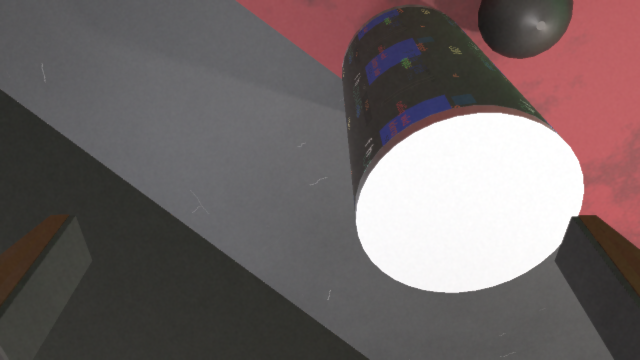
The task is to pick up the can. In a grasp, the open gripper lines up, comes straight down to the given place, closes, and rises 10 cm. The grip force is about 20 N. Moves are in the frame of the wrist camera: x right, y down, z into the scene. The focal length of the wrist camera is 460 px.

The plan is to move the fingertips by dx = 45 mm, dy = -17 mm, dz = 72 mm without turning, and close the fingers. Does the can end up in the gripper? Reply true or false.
true

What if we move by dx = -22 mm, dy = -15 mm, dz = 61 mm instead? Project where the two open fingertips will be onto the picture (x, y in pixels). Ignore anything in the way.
(110, 173) and (406, 172)

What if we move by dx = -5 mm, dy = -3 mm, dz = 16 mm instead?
(97, 217) and (509, 217)

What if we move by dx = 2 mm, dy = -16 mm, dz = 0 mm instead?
(94, 164) and (571, 163)
